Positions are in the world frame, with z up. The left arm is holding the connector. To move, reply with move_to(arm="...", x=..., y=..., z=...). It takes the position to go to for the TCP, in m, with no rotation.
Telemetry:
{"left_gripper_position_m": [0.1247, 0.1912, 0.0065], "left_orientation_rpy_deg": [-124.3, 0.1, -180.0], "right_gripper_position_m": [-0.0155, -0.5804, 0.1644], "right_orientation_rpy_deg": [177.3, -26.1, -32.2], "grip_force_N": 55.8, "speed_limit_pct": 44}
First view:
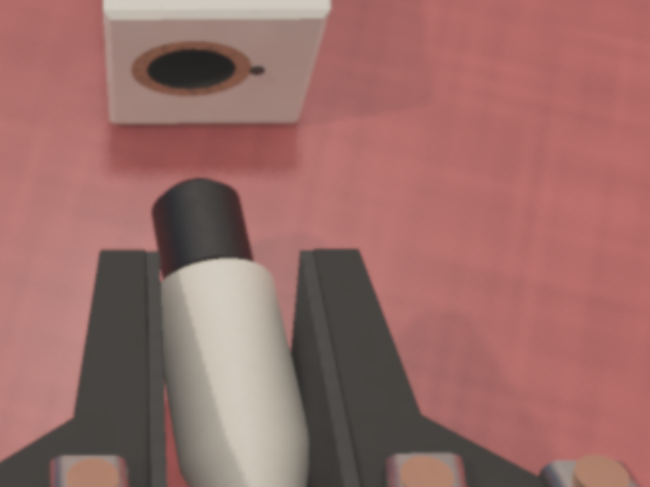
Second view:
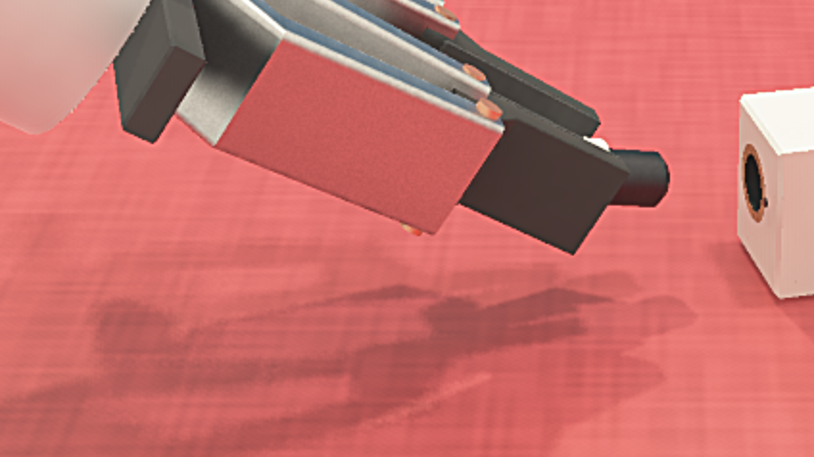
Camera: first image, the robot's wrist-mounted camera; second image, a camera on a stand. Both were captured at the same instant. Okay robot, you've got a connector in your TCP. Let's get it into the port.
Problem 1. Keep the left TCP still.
move_to(arm="left", x=0.1247, y=0.1912, z=0.0065)
